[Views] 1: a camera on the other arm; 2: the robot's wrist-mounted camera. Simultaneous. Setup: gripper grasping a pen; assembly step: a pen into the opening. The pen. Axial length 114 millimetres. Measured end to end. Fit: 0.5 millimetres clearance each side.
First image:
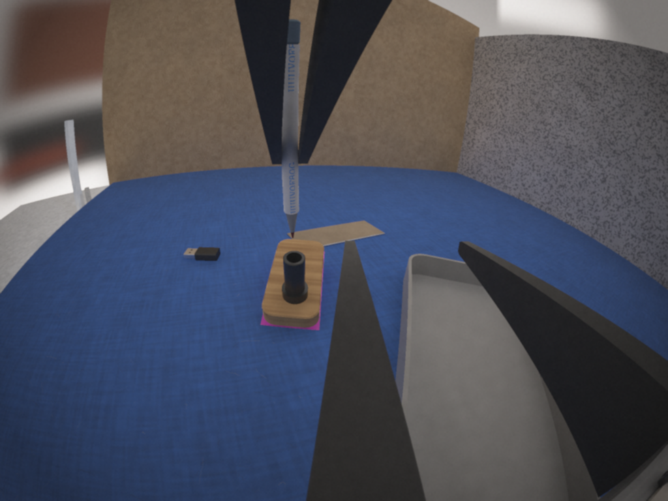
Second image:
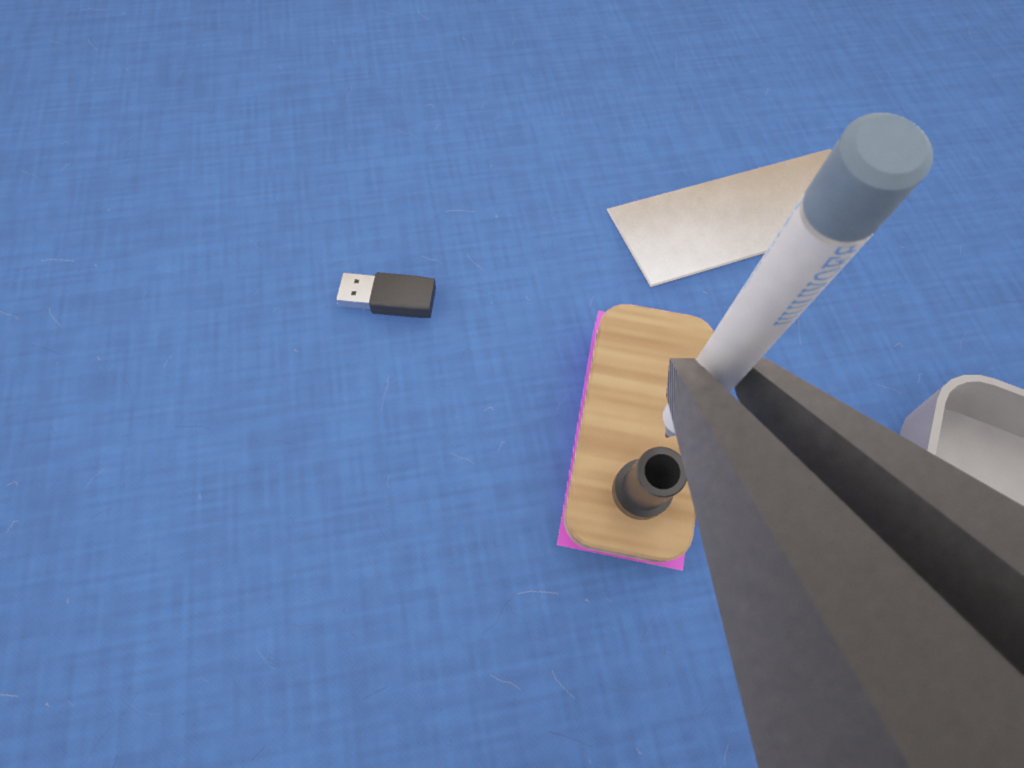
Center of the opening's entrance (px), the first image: [294, 257]
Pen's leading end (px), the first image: [292, 237]
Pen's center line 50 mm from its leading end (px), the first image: [289, 155]
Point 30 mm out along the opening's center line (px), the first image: [293, 213]
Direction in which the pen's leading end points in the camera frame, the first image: [-0.05, 0.76, 0.64]
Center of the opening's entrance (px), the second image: [662, 471]
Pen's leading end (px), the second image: [666, 436]
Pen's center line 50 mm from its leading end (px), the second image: [716, 371]
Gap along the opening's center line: 9.0 mm
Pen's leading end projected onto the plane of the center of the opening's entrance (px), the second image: [659, 444]
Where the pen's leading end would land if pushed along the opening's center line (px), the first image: [292, 249]
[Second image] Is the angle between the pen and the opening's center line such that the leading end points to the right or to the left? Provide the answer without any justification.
Right
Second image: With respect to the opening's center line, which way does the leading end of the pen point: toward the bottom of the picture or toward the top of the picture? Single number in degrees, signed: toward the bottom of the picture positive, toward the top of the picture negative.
0
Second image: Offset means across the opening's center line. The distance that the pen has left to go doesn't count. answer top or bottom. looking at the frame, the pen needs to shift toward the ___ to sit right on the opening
bottom
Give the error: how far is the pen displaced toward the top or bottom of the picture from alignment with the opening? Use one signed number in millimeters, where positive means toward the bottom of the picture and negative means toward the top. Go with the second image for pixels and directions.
-7.1 mm
